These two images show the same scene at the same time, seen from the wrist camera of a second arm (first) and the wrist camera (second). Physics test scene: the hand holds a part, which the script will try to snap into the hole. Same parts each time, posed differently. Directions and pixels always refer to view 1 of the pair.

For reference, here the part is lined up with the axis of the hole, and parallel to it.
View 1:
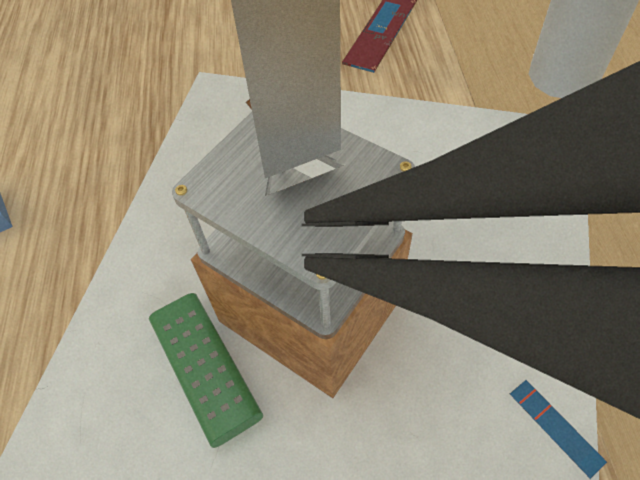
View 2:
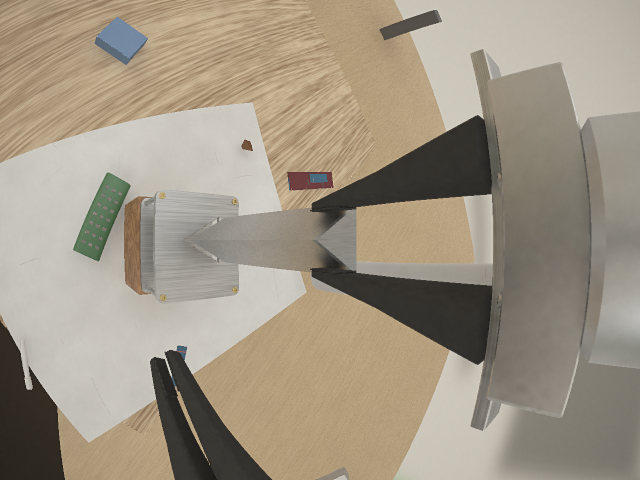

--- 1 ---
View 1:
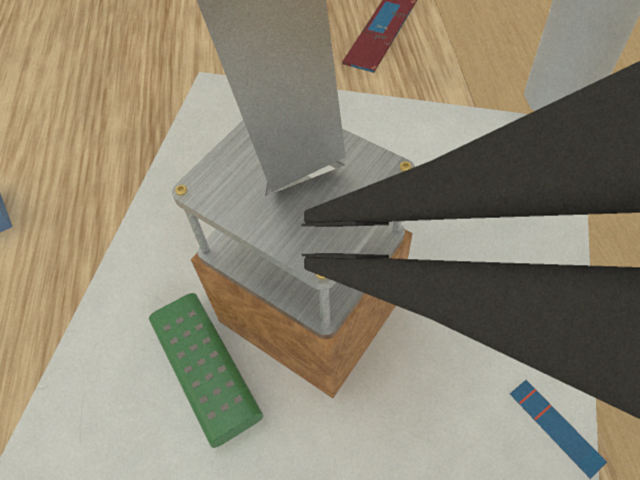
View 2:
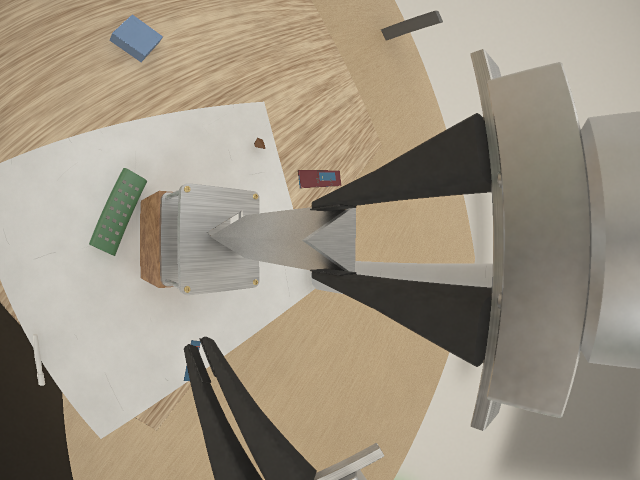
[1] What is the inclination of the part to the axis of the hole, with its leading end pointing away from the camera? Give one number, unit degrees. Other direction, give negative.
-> 8
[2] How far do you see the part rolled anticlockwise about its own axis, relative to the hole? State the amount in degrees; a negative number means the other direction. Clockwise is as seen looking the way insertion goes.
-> 0
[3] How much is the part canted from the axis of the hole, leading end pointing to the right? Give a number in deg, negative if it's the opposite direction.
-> 5
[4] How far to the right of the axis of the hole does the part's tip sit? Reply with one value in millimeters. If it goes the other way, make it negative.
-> 2
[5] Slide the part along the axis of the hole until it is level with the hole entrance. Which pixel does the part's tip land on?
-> (300, 166)

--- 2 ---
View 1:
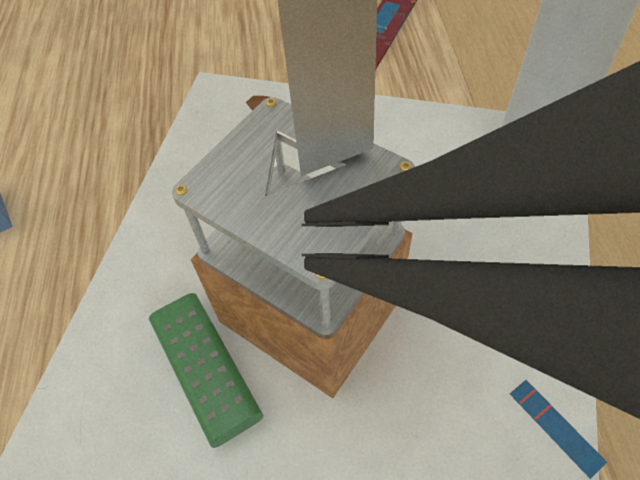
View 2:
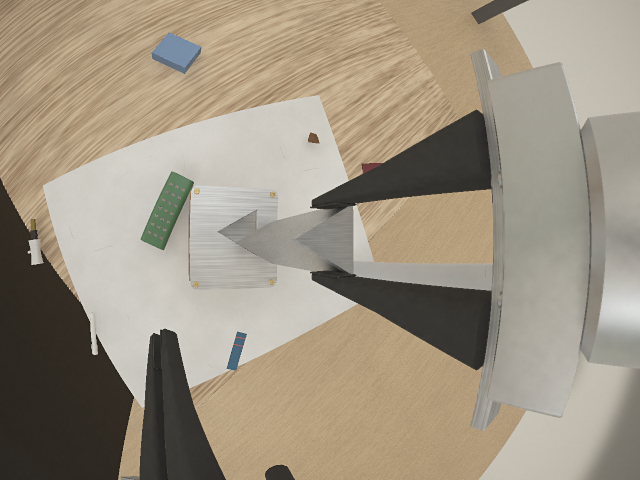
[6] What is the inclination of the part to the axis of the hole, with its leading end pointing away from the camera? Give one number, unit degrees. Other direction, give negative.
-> -3
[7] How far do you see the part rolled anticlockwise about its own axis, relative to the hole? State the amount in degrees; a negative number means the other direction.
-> 0
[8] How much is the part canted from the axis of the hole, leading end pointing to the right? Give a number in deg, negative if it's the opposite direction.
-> 1
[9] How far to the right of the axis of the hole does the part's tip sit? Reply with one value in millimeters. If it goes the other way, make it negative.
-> 17
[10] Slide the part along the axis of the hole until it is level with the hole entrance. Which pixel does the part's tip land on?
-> (327, 152)

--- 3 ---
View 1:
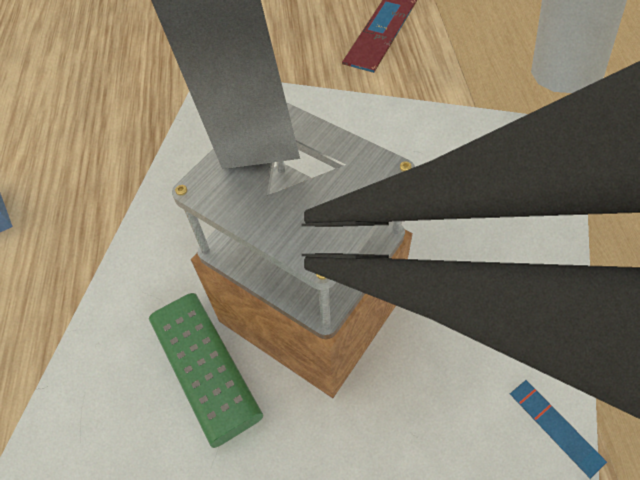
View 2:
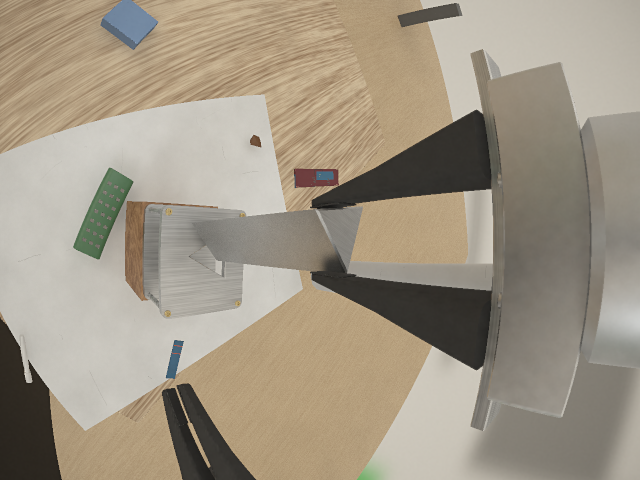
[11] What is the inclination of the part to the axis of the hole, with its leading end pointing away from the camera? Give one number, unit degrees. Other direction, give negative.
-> -4
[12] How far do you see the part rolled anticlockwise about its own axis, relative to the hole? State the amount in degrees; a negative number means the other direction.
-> -23
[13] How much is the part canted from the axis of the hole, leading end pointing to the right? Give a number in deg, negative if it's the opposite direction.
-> 6
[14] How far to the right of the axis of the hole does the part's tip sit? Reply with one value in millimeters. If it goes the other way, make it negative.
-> -16
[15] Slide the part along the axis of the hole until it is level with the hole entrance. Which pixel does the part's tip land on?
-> (262, 151)

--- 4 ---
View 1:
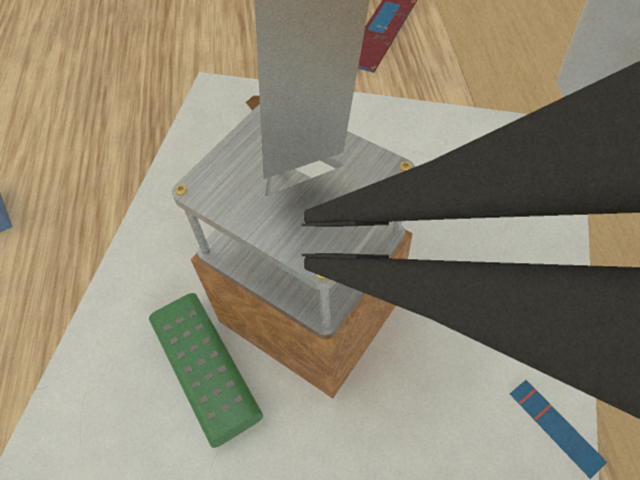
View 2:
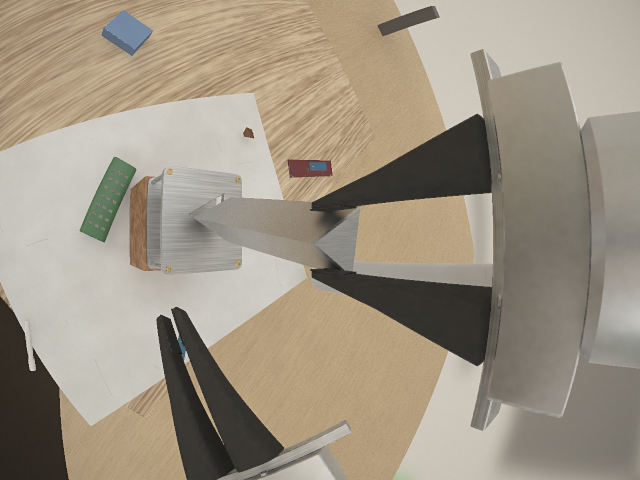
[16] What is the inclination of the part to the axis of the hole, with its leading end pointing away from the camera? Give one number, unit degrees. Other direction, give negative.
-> 7
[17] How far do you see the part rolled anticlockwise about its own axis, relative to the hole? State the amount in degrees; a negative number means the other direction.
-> -1
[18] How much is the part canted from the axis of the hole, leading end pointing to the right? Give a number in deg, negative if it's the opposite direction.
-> -5
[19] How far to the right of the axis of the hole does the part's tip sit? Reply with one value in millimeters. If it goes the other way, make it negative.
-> 0
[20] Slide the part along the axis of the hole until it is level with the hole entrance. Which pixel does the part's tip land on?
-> (297, 174)
